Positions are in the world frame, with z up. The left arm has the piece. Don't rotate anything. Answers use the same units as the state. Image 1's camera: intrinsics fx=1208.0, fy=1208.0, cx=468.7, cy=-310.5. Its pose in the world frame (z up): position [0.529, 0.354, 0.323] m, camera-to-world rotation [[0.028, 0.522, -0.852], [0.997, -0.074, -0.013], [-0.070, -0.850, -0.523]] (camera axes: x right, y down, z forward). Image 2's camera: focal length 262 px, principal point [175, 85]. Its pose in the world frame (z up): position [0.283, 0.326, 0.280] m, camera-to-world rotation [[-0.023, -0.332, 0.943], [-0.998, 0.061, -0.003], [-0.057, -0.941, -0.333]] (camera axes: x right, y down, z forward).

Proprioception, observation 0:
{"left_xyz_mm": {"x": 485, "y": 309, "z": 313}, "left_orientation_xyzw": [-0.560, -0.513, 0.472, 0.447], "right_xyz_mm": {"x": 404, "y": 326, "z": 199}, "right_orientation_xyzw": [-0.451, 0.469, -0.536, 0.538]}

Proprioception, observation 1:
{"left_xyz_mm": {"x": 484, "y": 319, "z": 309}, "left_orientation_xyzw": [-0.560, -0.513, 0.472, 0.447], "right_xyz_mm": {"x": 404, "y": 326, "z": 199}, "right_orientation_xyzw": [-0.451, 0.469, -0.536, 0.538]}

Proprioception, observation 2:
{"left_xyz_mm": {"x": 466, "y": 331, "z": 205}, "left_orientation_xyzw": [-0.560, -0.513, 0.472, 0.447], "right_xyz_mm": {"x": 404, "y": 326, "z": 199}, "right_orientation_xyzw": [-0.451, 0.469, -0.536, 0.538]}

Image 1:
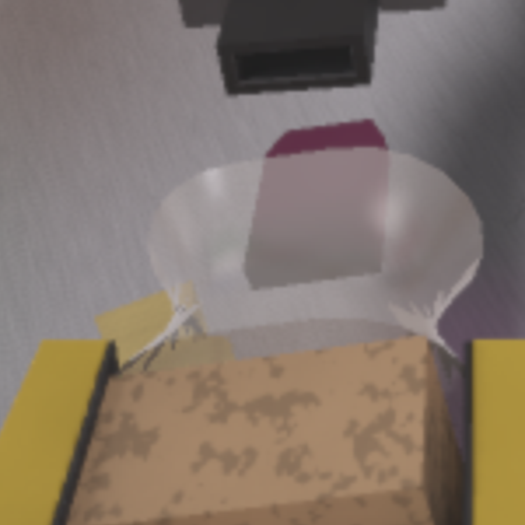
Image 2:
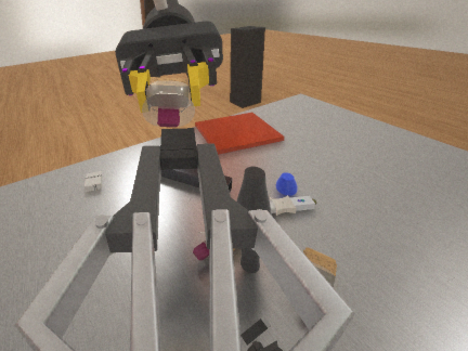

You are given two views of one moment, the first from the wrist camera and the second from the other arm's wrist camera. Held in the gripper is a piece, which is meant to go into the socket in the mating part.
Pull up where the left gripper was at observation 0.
{"x": 485, "y": 309, "z": 313}
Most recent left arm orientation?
[-0.560, -0.513, 0.472, 0.447]
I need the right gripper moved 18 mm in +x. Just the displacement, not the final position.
{"x": 18, "y": 0, "z": 0}
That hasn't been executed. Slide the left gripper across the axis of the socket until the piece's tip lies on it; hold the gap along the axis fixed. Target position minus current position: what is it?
{"x": 0, "y": -6, "z": 1}
